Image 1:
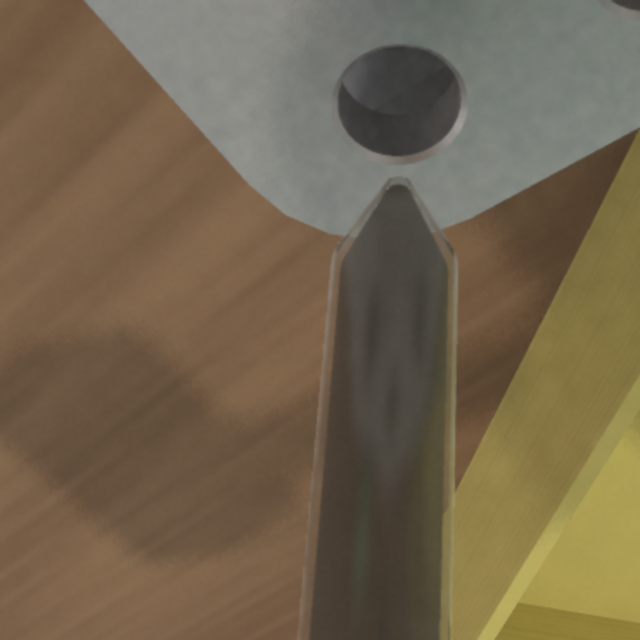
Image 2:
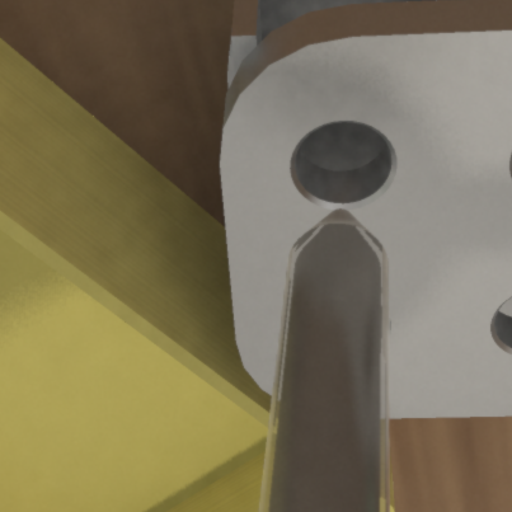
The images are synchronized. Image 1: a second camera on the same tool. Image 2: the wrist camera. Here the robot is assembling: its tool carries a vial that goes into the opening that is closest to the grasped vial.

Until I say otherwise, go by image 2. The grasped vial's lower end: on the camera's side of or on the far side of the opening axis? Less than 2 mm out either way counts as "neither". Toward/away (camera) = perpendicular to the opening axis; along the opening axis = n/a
neither

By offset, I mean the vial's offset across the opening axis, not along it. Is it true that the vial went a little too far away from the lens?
No

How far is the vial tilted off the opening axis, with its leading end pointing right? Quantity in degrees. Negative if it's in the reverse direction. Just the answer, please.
2.9

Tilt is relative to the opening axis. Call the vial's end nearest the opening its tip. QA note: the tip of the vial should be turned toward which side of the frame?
Left

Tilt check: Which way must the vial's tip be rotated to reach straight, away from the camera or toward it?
The tip must be rotated 5.6° toward the camera.

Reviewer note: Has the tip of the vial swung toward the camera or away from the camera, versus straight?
The tip has swung 5.6° away from the camera.

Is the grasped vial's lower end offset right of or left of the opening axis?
left

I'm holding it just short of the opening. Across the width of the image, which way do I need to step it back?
To the right.

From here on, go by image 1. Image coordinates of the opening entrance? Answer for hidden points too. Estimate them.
[399, 107]

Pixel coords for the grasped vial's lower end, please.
[398, 188]

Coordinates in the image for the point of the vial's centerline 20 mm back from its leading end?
[389, 354]

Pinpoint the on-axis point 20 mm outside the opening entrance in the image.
[402, 239]

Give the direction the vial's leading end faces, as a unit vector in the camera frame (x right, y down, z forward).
[0.07, -0.84, 0.53]

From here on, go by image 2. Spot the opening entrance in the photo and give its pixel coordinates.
[343, 166]

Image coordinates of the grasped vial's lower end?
[340, 218]

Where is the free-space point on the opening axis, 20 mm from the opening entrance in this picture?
[348, 270]

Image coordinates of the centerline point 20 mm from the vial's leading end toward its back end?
[334, 321]

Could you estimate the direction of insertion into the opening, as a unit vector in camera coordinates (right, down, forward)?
[0.03, -0.71, 0.71]

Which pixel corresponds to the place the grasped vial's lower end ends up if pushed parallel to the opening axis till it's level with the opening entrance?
[338, 162]

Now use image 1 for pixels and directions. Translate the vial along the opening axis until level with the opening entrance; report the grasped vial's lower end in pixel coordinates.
[396, 115]
